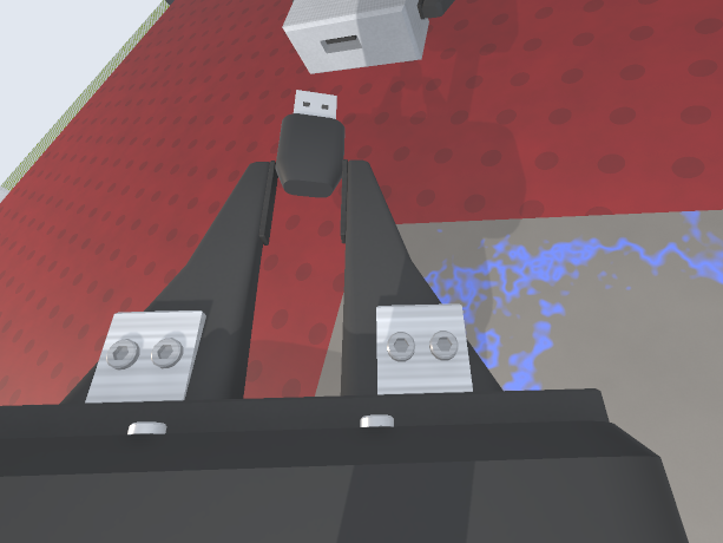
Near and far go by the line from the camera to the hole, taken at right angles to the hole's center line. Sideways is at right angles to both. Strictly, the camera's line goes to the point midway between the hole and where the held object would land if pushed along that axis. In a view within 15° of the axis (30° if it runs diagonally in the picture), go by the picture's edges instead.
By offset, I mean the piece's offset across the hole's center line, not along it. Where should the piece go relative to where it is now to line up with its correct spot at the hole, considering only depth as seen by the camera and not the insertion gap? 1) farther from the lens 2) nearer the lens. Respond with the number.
2
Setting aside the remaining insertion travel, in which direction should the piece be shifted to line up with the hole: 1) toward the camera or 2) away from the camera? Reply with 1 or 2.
1
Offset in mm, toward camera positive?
-9.6 mm
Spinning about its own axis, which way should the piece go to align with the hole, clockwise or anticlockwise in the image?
It should go anticlockwise.
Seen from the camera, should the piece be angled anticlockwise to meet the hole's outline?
Yes
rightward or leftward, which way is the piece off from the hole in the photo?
leftward
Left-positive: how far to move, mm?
-1.8 mm
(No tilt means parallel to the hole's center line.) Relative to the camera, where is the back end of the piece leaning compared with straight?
Toward the camera
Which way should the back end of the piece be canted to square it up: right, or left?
It should be canted left.
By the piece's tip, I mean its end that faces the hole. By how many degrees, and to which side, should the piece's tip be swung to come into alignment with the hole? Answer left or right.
9 degrees, right
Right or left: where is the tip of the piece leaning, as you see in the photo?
left
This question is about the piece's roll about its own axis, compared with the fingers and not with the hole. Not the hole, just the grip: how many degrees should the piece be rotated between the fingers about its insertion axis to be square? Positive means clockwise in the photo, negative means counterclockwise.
-12°
